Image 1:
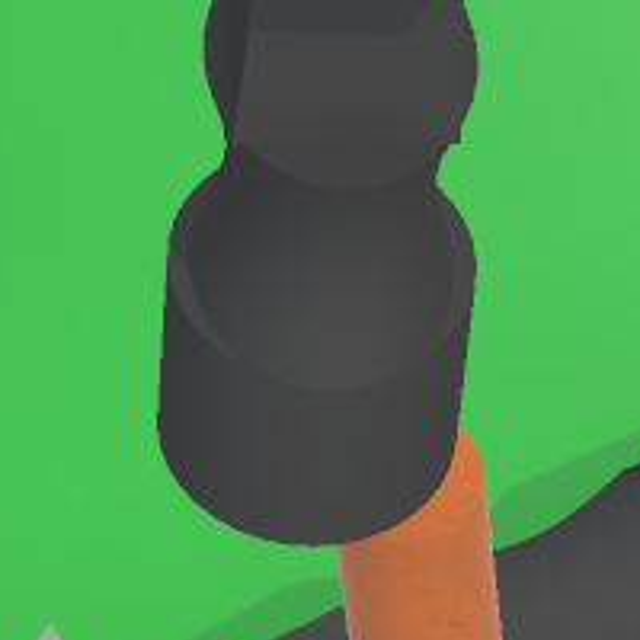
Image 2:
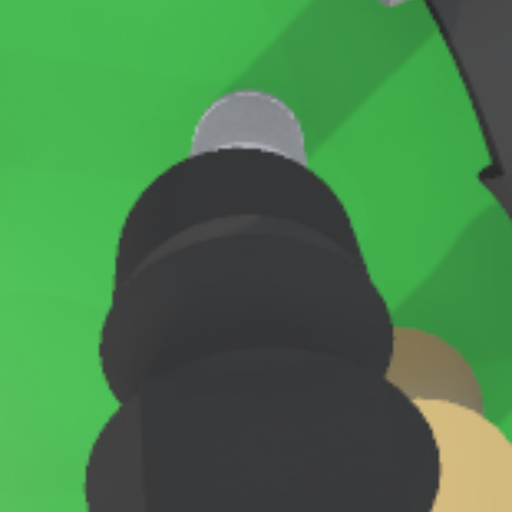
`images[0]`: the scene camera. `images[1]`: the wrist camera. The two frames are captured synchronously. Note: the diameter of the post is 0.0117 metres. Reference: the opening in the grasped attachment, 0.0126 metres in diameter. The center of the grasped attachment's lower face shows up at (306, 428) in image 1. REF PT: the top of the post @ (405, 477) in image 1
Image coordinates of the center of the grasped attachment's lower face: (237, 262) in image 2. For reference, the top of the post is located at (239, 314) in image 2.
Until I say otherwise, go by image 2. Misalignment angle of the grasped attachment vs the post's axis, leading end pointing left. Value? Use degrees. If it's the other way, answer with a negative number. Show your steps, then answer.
Leading end at (237, 262)
30 mm back along its center line: (255, 403)
If it were straight, that would be at (231, 350)
The difference has a component of 23.1 px right
At about 13.81 px/mm, that's 23.1 / 13.81 = 1.7 mm
Its tail end leans asin(1.7 / 30) = 3° that way, so its leading end points left
Answer: 3
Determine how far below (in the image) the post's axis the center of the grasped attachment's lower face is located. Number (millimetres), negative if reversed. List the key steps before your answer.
Leading end at (237, 262), post at (239, 314)
Gap along the axis ≈ 7.3 mm
Pushed straight on, it lands at (238, 245)
Its miss has a component of 68.5 px toward the top of the picture
Scale that way ≈ 10.13 px/mm
Offset = 68.5 / 10.13 = 6.8 mm
Answer: -6.8
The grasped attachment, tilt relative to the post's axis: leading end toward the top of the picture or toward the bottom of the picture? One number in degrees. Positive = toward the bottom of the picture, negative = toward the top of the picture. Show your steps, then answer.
Leading end at (237, 262)
30 mm back along its center line: (255, 403)
If it were straight, that would be at (231, 350)
The difference has a component of 54.5 px toward the bottom of the picture
At about 13.34 px/mm, that's 54.5 / 13.34 = 4.1 mm
Its tail end leans asin(4.1 / 30) = 8° that way, so its leading end points toward the top of the picture
Answer: -8
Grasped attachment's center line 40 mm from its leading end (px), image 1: (339, 71)
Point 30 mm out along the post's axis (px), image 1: (376, 240)
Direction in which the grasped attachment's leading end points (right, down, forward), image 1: [-0.07, 0.55, 0.83]
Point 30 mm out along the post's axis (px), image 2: (234, 410)
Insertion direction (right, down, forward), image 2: [-0.04, -0.15, 0.99]
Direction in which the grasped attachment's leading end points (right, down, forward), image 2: [-0.10, -0.29, 0.95]
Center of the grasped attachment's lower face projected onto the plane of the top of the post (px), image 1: (314, 483)
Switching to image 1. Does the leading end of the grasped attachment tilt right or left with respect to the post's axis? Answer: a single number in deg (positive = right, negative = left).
-8
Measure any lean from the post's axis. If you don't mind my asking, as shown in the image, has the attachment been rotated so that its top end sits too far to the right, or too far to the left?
Its top end sits 8° too far to the right.
